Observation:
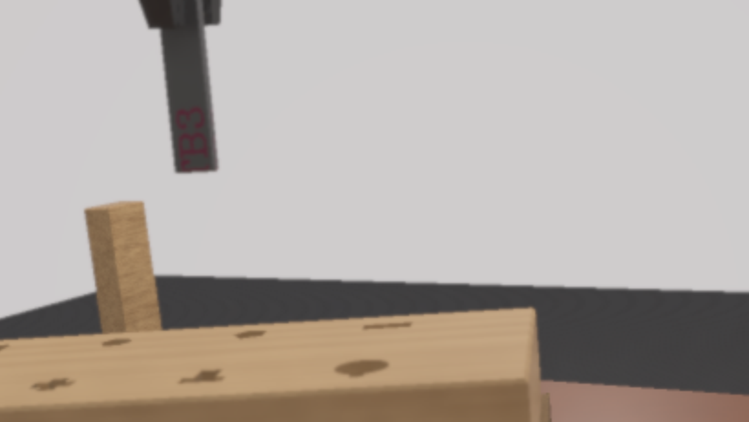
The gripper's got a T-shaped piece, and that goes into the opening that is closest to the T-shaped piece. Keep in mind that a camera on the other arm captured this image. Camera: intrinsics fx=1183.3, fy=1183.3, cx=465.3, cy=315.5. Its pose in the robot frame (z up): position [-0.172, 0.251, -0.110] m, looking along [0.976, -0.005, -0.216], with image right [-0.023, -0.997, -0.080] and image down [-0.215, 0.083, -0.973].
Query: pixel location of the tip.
x=202, y=171
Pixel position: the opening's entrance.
x=205, y=375
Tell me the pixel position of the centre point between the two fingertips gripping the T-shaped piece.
x=186, y=27
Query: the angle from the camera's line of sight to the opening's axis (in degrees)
76°
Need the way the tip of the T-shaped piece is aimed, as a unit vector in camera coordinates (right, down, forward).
[0.06, 0.98, 0.17]
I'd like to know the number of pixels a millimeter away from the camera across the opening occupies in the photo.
1.3
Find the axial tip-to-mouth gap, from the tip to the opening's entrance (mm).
39 mm
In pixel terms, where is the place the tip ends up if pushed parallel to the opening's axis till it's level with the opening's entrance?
x=228, y=374
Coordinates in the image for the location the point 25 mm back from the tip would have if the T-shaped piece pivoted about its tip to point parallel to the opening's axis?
x=185, y=32
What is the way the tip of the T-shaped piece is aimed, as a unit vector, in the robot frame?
[-0.04, 0.02, -1.00]
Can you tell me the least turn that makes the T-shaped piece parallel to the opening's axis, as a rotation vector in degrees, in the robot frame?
[-1, -2, 0]
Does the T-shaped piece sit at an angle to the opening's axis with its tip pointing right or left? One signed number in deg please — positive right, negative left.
-1
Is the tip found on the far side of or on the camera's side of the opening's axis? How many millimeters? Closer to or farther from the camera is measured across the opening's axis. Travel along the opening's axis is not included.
Camera's side, 1 mm
